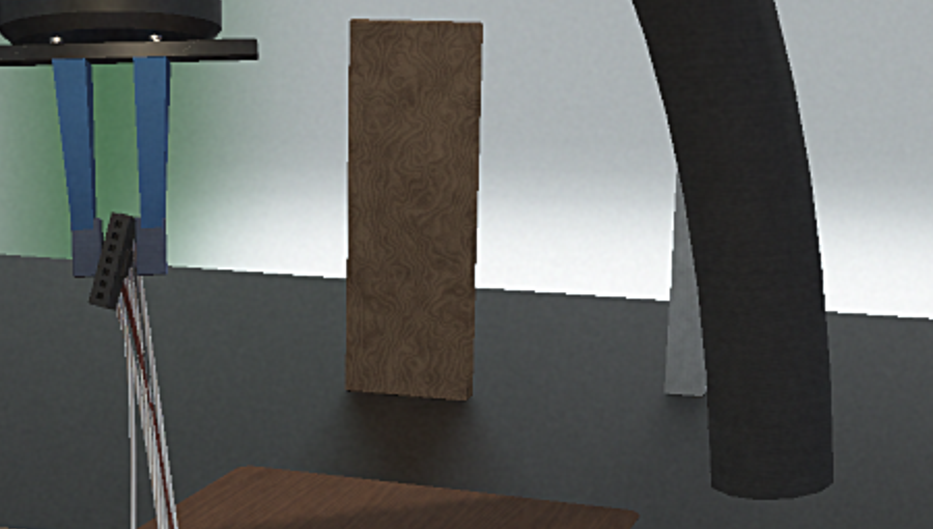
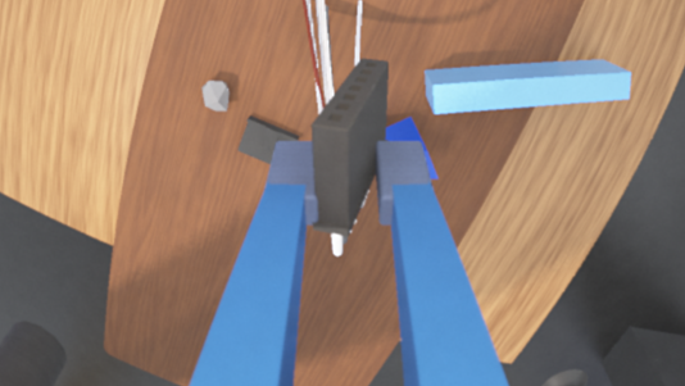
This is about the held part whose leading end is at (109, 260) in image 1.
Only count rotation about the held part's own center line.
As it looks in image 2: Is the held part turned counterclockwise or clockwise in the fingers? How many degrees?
clockwise, 17°
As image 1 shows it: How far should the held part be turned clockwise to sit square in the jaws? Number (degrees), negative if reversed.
-17
